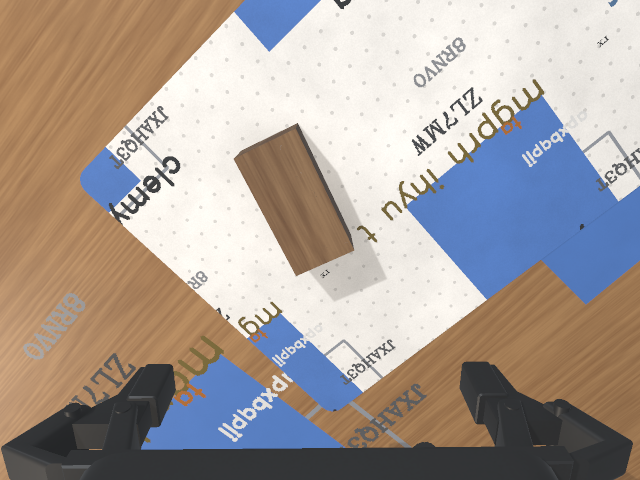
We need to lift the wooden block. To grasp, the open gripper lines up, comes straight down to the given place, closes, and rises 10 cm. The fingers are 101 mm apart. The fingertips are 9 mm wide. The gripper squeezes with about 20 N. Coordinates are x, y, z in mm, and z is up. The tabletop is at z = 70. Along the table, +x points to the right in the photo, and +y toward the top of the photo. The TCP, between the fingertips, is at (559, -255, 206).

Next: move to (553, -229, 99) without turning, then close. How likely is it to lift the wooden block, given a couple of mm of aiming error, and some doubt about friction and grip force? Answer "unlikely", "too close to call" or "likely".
too close to call
